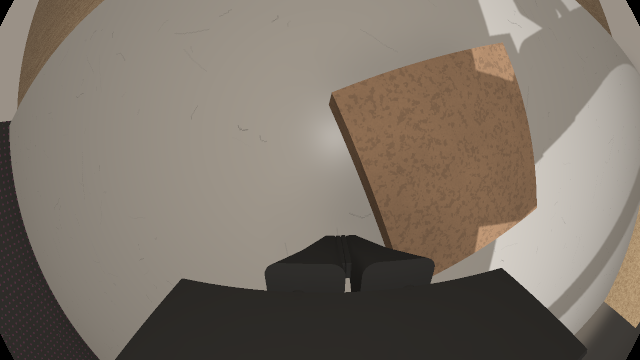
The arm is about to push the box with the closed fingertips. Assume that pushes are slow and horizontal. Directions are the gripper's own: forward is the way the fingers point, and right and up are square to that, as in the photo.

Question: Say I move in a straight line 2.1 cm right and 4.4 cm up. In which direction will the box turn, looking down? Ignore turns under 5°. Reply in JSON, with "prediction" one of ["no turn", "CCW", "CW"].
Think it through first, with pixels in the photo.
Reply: The push goes from (340, 241) to (384, 159).
In the photo, it goes mostly up.
The center of mass is at (451, 157). Projected to the push's height, it's at (447, 156).
The push's line passes left of the center of mass.
Pushing up, left of the center of mass, turns it clockwise.
Answer: {"prediction": "CW"}

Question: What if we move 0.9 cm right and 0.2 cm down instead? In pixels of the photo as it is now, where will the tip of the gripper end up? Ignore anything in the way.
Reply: (356, 244)
